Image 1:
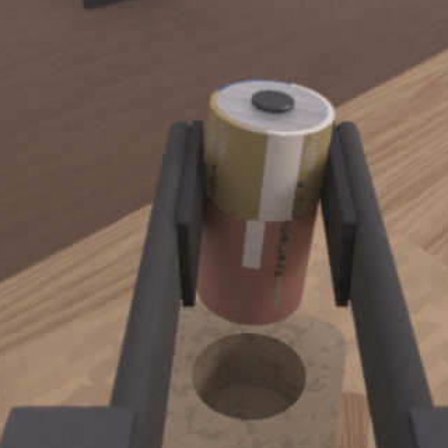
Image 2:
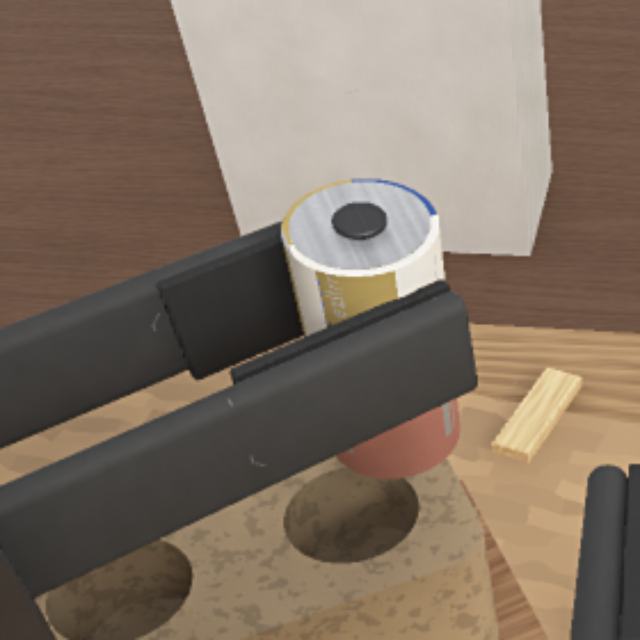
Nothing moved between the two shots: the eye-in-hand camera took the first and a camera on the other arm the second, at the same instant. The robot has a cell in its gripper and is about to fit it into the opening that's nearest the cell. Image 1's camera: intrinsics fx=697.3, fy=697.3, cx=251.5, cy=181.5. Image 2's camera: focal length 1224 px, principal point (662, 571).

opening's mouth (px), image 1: (249, 373)
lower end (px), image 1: (249, 289)
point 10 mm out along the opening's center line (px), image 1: (250, 343)
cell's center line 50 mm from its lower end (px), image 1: (272, 104)
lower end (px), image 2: (394, 431)
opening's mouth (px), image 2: (351, 512)
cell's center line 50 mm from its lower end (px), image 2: (360, 223)
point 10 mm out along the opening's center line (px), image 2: (342, 478)
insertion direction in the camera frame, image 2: [-0.01, 0.65, 0.76]
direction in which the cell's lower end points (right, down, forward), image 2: [-0.06, 0.60, 0.79]
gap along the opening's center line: 15.1 mm
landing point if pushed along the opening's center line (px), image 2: (406, 484)
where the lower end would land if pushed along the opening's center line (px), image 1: (248, 334)
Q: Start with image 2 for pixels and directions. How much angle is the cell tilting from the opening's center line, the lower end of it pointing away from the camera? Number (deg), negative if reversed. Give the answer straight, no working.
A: 4
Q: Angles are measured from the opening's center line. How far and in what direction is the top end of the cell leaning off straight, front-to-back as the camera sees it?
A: 4° toward the camera
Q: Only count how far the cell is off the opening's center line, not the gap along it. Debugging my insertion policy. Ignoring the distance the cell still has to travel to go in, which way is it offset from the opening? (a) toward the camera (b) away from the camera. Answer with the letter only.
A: b
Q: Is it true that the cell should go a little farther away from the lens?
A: No
